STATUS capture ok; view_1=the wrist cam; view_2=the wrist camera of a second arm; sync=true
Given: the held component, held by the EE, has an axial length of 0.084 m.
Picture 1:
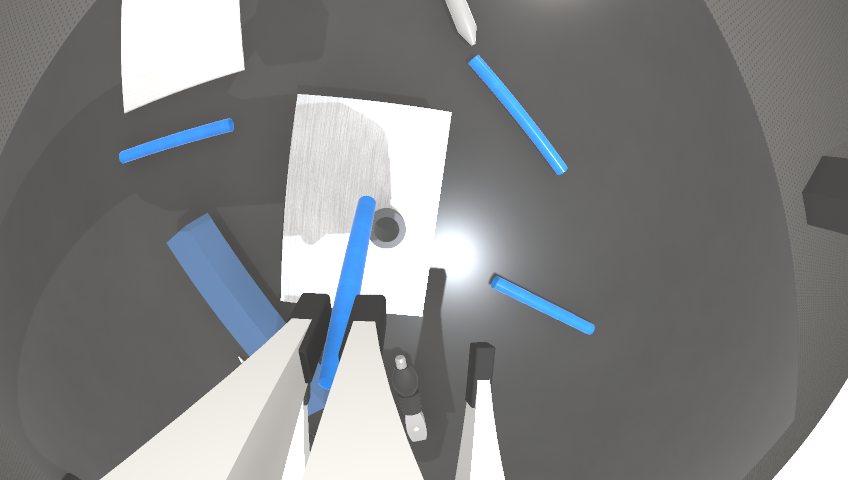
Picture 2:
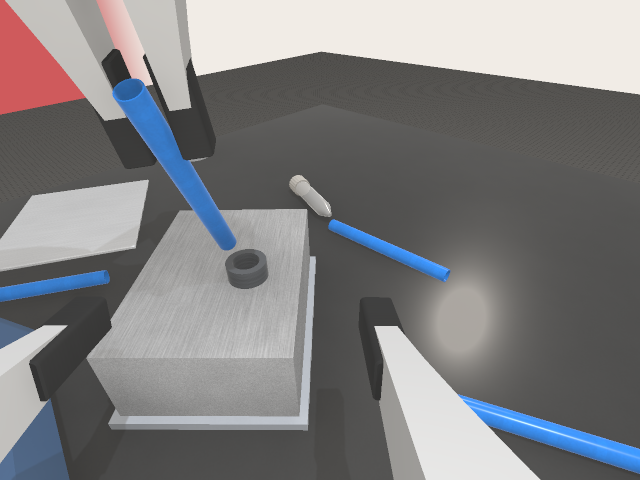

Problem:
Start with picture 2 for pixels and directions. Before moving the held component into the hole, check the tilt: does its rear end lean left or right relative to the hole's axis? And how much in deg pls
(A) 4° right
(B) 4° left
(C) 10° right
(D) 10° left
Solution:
D
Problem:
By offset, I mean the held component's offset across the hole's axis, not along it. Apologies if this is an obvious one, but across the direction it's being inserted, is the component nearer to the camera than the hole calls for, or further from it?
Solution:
further
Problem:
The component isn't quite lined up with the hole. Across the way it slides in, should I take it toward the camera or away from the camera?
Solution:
toward
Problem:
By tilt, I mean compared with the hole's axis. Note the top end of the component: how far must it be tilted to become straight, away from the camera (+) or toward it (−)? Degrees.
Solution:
27°
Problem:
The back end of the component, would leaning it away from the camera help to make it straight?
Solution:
Yes
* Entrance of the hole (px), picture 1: (386, 229)
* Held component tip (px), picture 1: (367, 203)
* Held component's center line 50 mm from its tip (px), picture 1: (348, 291)
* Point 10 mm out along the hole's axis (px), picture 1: (386, 234)
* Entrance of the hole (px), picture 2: (245, 261)
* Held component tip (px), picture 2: (227, 242)
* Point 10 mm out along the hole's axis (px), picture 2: (242, 241)
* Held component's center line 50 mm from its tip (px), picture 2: (183, 174)
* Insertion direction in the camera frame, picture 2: [0.03, 0.82, 0.57]
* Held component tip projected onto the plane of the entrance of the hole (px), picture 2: (228, 246)
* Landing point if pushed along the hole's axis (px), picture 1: (367, 202)
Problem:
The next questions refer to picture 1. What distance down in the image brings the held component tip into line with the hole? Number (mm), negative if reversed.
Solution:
12
